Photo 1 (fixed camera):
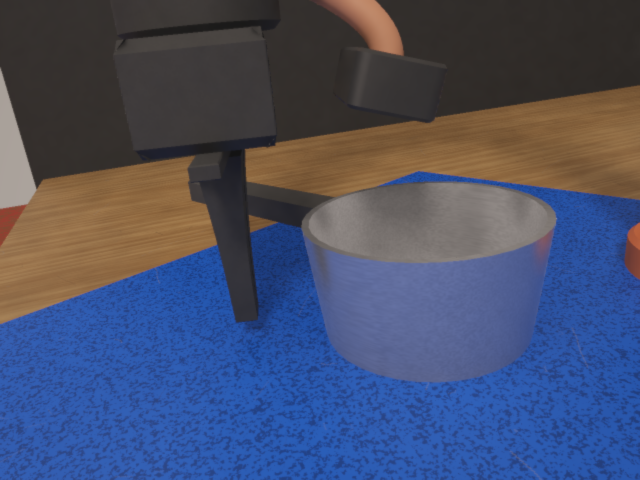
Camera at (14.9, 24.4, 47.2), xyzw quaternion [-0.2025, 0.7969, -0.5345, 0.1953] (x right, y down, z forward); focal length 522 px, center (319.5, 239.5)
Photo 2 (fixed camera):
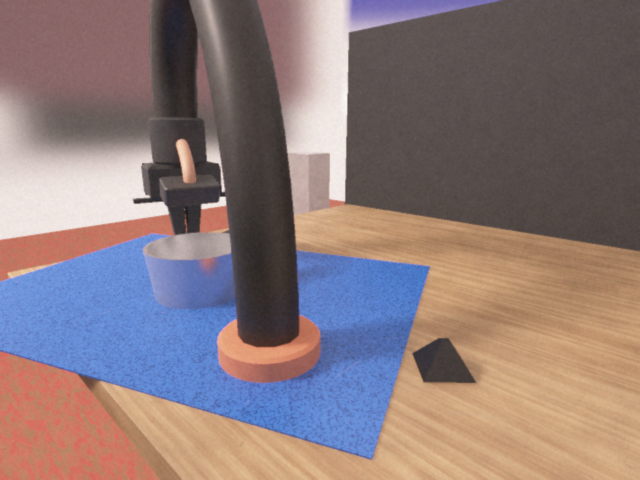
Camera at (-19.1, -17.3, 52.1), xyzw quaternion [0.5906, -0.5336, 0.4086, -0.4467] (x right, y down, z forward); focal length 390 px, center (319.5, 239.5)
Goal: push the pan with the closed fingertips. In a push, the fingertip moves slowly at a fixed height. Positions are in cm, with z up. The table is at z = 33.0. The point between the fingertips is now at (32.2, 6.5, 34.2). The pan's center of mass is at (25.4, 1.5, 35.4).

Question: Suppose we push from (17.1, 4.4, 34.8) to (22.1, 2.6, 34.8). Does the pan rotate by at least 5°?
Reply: No.
